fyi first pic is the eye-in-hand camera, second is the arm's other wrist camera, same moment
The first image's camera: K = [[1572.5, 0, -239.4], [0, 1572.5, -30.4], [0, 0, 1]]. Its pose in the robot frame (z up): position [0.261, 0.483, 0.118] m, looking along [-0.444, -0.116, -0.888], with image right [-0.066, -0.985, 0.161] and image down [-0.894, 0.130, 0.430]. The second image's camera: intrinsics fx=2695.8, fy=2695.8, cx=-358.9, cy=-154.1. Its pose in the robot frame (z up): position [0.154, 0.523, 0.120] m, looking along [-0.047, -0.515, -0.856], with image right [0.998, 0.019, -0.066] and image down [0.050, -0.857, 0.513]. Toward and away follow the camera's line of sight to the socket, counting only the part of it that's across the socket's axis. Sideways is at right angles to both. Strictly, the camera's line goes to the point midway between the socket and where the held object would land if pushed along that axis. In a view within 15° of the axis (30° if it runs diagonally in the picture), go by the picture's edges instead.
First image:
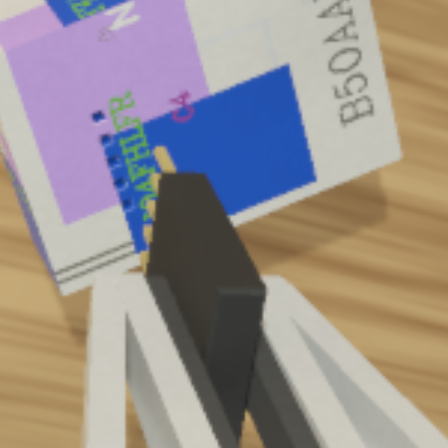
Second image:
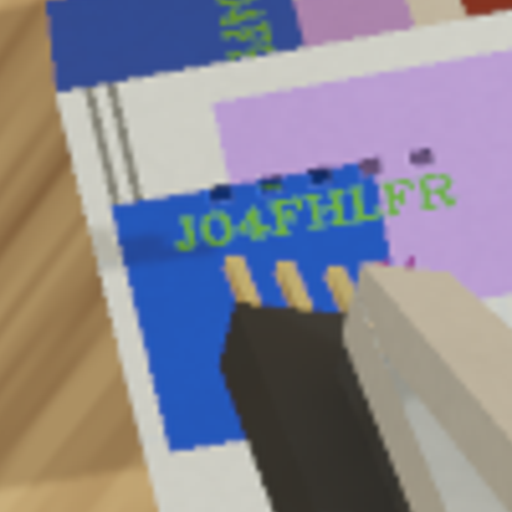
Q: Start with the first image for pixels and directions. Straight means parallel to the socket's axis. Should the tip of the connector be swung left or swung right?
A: It should be swung left.
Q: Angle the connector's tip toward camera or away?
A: toward
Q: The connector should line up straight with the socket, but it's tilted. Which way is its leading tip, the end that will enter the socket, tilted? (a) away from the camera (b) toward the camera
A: a
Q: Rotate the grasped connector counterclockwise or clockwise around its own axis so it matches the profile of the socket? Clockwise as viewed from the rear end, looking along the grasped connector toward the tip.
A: counterclockwise
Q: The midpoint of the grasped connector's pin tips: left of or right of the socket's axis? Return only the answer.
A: right
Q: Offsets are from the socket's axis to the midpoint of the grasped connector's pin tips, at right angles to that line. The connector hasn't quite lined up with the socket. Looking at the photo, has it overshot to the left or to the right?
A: It has overshot to the right.
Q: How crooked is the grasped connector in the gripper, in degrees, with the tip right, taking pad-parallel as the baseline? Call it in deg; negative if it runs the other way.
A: 0
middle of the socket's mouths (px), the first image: [113, 162]
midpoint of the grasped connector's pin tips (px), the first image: [151, 203]
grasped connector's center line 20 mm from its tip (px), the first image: [217, 346]
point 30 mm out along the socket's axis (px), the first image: [267, 391]
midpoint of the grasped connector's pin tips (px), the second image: [334, 272]
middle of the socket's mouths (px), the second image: [319, 177]
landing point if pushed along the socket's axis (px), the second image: [314, 191]
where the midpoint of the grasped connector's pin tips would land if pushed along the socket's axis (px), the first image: [123, 161]
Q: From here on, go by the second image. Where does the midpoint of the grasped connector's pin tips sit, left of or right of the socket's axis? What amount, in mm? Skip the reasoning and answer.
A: 0 mm
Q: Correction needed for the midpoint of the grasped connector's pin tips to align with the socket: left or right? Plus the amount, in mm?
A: 0 mm
